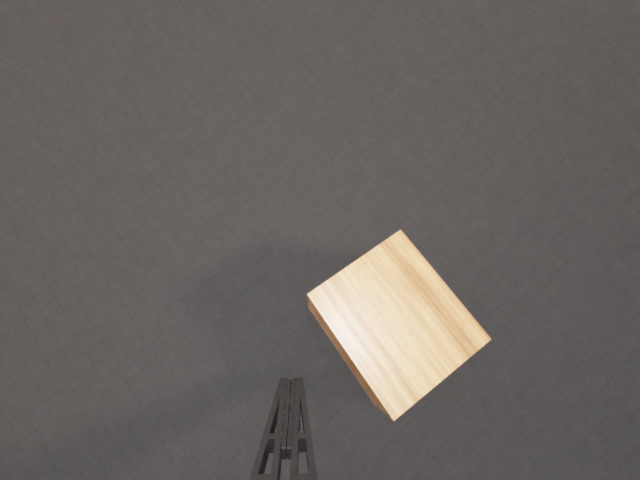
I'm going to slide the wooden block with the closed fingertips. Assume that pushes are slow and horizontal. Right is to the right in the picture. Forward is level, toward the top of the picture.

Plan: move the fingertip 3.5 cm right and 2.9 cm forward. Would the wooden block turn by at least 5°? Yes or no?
Yes

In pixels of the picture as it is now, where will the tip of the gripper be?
(368, 314)

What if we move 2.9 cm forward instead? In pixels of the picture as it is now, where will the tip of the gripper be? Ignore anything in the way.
(293, 315)

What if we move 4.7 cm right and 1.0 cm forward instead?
(398, 357)

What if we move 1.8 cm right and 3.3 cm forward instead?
(332, 306)

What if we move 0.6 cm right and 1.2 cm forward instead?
(305, 352)
